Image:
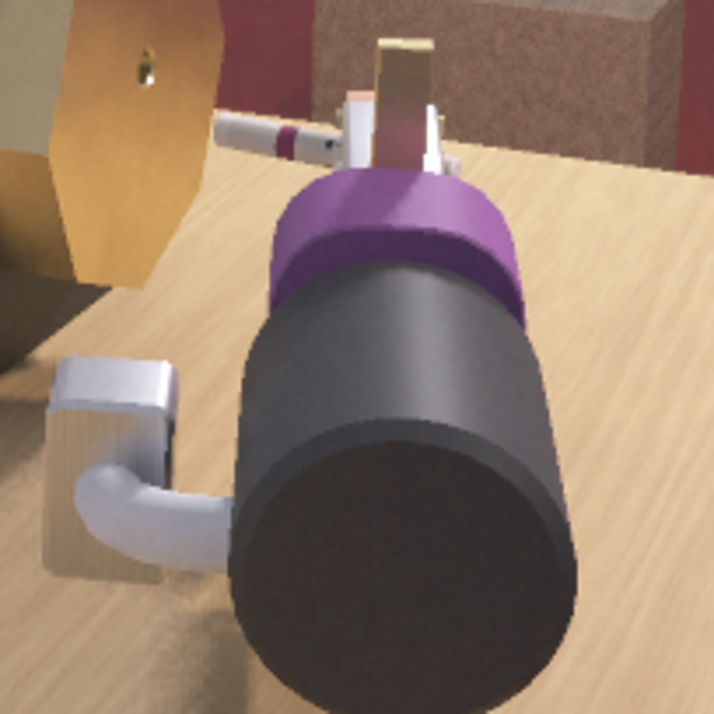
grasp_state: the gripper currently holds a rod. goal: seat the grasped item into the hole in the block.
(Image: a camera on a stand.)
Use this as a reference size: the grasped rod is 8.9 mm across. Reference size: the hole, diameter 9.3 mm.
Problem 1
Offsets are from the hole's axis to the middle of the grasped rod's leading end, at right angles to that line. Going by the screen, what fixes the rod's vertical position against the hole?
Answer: Bring it higher
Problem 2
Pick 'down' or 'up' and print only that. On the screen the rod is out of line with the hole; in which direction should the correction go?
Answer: up
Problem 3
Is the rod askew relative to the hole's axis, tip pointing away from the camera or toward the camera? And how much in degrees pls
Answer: 0.0°
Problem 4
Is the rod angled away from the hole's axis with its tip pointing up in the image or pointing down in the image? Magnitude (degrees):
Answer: Up, 2.1°
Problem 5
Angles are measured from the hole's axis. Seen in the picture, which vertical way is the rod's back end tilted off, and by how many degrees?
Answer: Down, 2.1°
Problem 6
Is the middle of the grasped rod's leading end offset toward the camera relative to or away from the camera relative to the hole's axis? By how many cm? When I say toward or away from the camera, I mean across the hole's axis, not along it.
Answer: Hard to tell from this view: probably between 0.90 cm toward and 0.10 cm away. A closer look or another angle would help.
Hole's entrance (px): (146, 67)
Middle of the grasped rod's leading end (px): (218, 129)
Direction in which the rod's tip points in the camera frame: [-0.87, -0.14, 0.48]
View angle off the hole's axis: 66.4°
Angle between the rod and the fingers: 68.2°
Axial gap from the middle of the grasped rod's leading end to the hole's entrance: 2.39 cm
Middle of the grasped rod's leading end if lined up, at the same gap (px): (229, 79)
